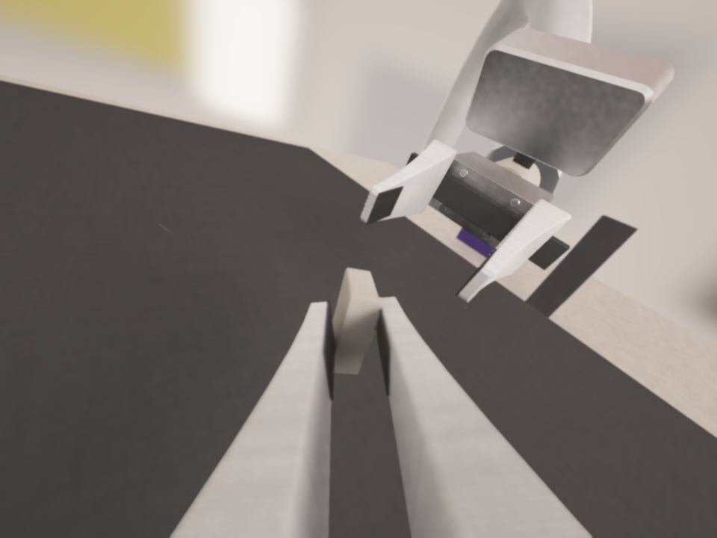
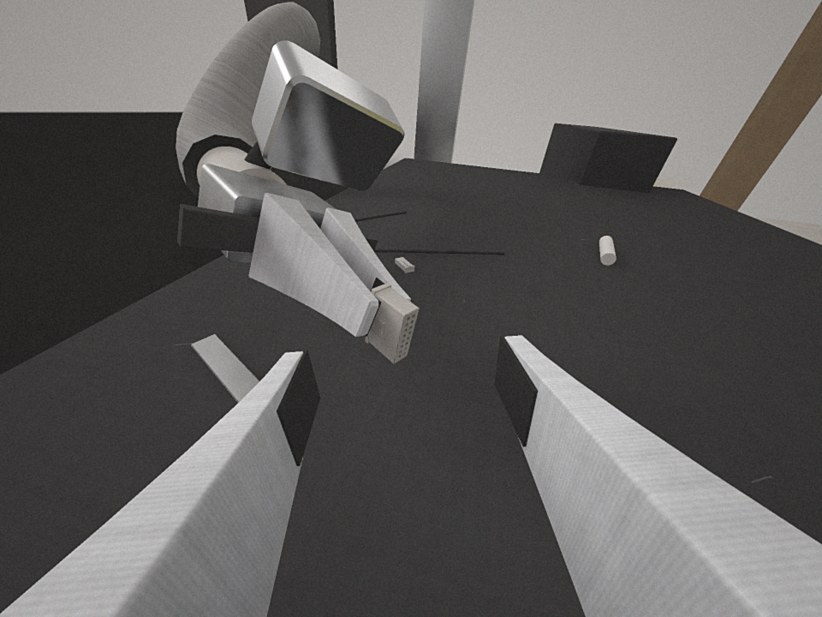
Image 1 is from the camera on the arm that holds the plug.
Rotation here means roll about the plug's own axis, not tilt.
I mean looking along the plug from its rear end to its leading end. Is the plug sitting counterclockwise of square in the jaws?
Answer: no

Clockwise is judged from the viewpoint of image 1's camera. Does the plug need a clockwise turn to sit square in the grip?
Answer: no

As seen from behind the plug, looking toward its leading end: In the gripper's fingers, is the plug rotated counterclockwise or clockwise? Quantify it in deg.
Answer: clockwise, 17°

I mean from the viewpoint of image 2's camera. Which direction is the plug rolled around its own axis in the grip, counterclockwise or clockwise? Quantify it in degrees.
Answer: counterclockwise, 17°

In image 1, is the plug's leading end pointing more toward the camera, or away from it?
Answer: away
